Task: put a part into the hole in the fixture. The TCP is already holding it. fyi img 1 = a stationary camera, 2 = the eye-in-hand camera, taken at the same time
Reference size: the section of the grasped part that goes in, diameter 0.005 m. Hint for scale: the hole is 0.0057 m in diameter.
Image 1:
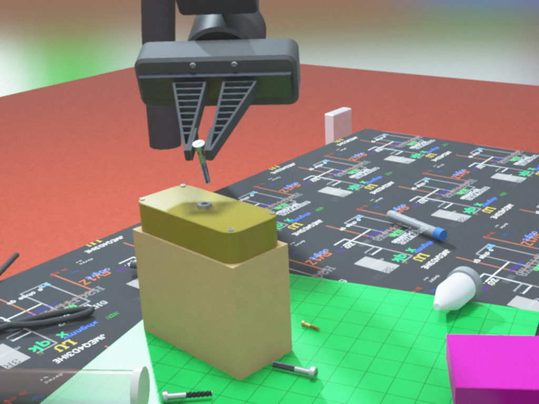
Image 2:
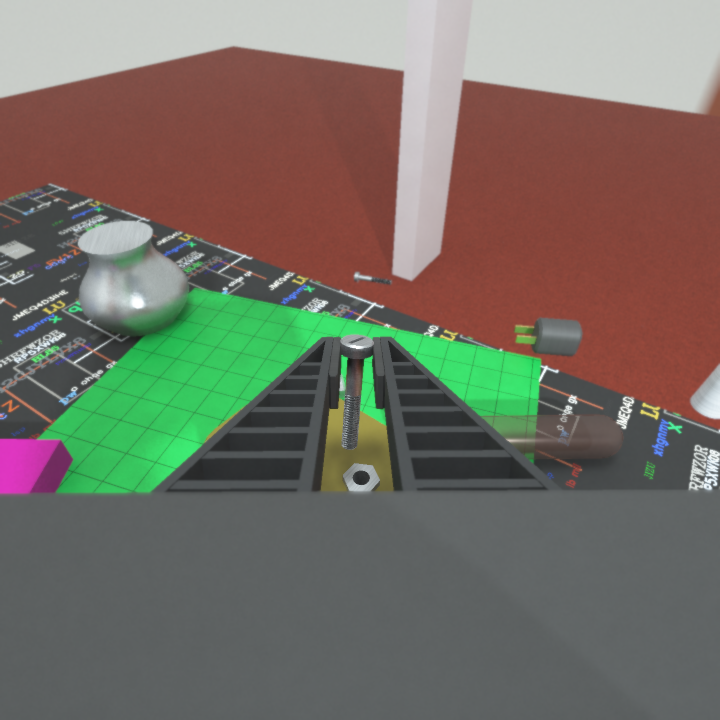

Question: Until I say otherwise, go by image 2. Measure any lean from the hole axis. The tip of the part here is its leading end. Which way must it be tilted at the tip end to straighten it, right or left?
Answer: right

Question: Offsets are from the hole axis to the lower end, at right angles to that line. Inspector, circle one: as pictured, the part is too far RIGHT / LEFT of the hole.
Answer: Left

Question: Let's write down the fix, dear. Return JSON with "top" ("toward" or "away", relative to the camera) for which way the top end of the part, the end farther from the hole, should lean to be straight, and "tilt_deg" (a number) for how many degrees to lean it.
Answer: {"top": "toward", "tilt_deg": 18}

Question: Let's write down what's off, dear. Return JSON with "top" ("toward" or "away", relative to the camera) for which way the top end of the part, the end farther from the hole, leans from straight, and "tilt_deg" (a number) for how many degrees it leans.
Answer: {"top": "away", "tilt_deg": 18}
